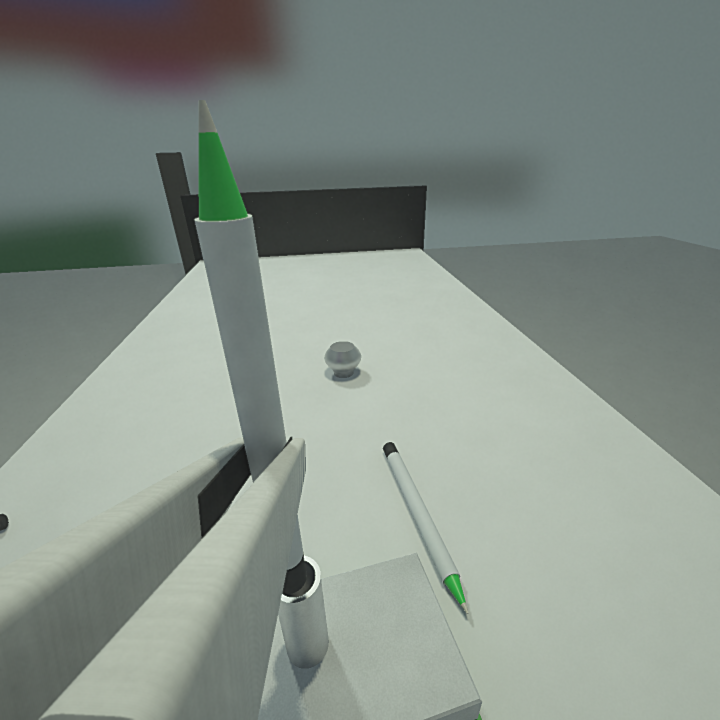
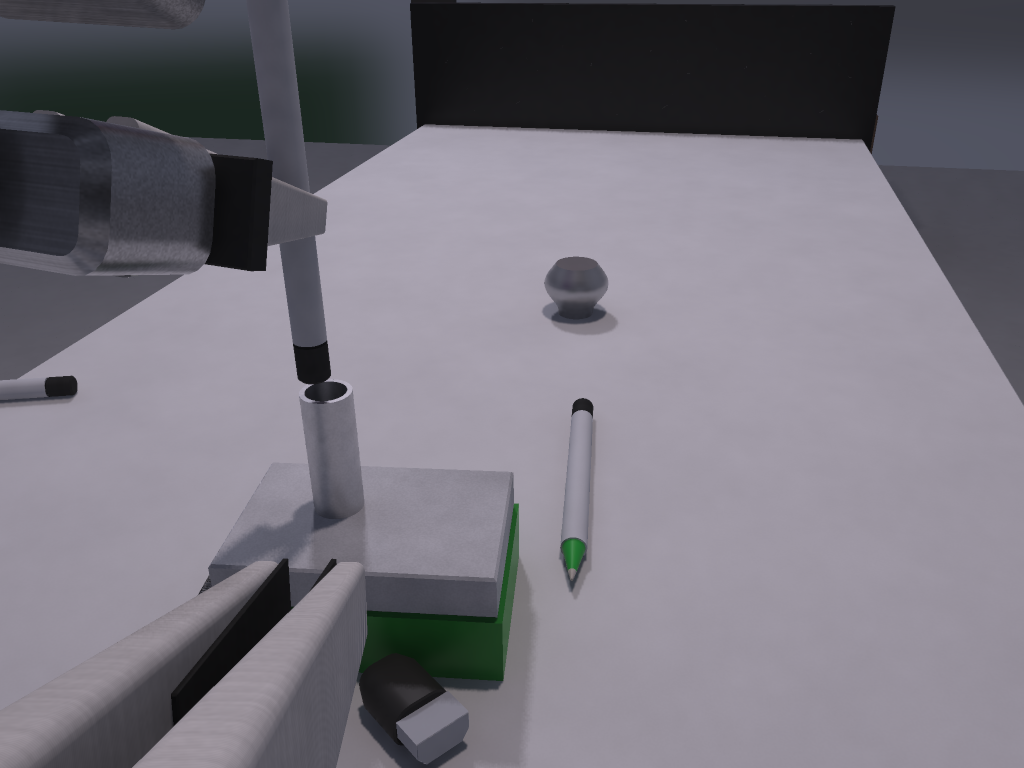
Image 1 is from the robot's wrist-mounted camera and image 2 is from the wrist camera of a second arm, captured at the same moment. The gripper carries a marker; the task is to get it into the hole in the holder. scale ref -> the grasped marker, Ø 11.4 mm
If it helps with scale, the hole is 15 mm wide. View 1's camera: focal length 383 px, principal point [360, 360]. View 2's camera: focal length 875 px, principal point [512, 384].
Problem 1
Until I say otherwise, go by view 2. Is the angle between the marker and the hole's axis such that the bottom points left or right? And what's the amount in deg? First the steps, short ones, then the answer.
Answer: Bottom at [314, 378]
50 mm back along its center line: [297, 238]
If it were straight, that would be at [297, 238]
The difference has a component of 0.0 px left
At about 3.22 px/mm, that's 0.0 / 3.22 = 0.0 mm
Its top leans asin(0.0 / 50) = 0° that way
So: 0°

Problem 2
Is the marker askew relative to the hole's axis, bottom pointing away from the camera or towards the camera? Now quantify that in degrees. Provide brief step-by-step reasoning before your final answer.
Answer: If it were straight, the marker would be seen about 64° from end-on
It's seen about 64° from end-on
Its top leans 64 - 64 = 0°
So: 0°

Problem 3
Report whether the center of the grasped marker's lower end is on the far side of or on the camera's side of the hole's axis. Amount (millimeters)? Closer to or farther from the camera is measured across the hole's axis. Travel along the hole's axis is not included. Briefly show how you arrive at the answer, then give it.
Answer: View 2: bottom at [314, 378], hole at [325, 391]
View 1: bottom at [291, 579], hole at [296, 577]
Let g be the gap along the axis, d the offset away from view 2's camera, and s the offset to the right in view 2
s ≈ -3.2 mm
In view 2 it looks 4.9 mm out along the axis: 0.89 g + 0.45 d = 4.9
In view 1 it looks -0.1 mm out along the axis: 0.55 g + 0.8 d + 0.24 s = -0.1
Solving: g = 7.8 mm, d = -4.5 mm
So: Camera's side, 4.5 mm
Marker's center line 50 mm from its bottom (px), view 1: [272, 479]
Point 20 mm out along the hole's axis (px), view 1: [290, 544]
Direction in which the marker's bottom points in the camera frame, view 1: [0.03, 0.88, 0.48]
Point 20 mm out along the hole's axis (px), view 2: [319, 339]
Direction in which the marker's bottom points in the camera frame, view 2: [0.01, 0.89, 0.46]
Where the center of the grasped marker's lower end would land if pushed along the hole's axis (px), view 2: [317, 398]
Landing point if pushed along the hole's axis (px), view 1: [293, 592]
